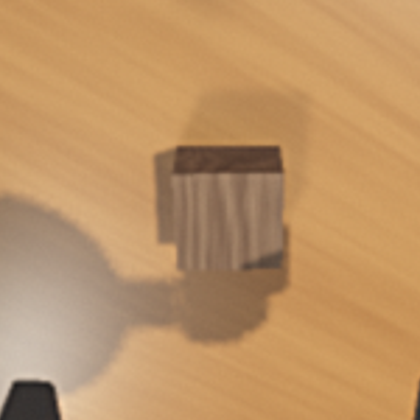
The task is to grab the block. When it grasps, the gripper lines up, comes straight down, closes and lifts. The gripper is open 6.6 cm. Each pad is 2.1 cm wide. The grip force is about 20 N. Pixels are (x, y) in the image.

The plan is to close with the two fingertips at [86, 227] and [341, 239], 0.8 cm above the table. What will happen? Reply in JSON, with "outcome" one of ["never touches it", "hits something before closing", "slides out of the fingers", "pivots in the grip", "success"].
{"outcome": "success"}
